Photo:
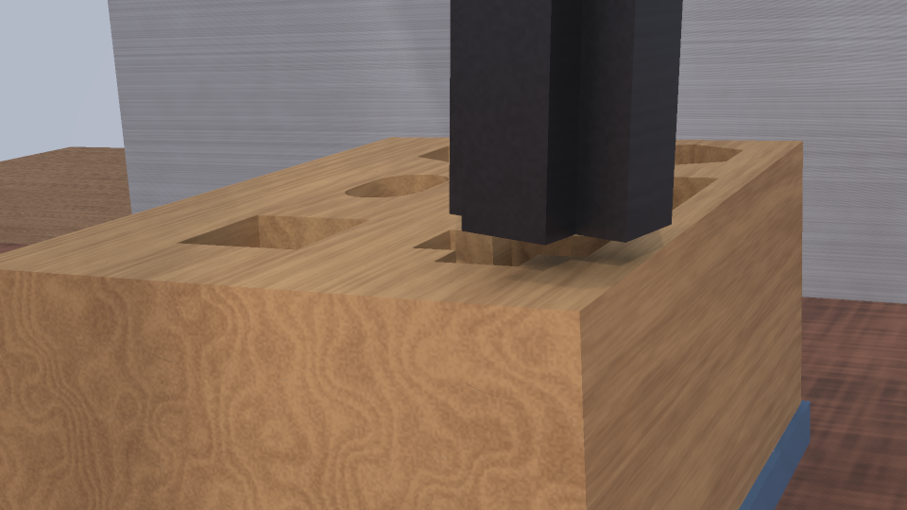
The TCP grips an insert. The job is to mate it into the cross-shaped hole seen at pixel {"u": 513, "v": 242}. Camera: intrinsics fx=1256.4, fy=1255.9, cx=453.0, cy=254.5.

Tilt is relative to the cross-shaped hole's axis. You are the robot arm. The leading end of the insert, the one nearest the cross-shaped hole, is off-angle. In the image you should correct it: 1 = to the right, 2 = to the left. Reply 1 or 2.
1
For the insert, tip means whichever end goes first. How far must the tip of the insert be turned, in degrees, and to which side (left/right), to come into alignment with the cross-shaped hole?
4 degrees, right
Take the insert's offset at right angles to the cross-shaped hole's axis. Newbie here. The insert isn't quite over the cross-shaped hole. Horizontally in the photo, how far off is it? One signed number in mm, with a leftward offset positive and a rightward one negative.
-7.3 mm
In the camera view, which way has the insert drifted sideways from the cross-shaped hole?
To the right
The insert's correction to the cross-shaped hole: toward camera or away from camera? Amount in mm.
Away from camera, 17.4 mm.
